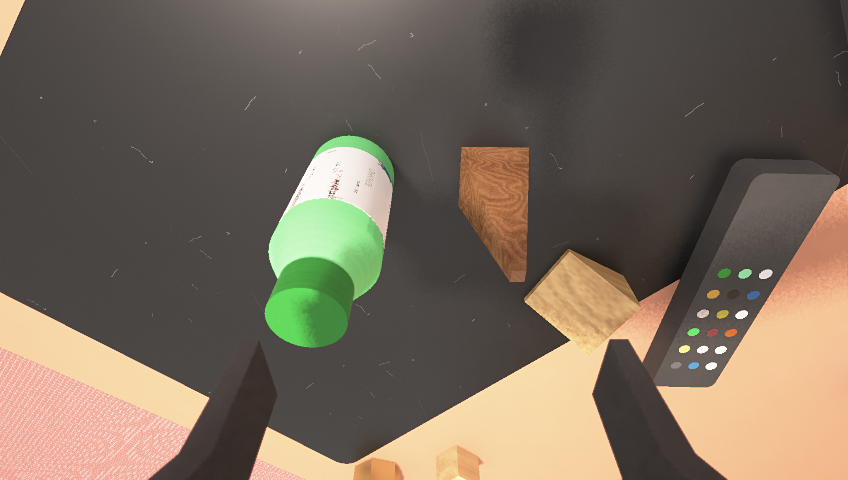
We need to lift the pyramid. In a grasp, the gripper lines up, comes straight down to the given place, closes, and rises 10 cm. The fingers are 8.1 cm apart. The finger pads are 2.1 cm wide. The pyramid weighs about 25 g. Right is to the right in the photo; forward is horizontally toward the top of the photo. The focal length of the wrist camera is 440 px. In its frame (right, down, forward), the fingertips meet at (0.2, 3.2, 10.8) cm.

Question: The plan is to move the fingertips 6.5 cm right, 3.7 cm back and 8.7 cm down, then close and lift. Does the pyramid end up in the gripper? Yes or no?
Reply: No

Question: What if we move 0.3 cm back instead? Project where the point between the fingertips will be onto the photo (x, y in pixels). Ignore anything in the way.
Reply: (433, 377)

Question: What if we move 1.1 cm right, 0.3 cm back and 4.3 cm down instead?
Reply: (466, 269)

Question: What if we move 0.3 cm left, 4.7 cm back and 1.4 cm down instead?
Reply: (421, 426)

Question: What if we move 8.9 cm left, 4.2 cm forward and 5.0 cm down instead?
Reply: (123, 128)
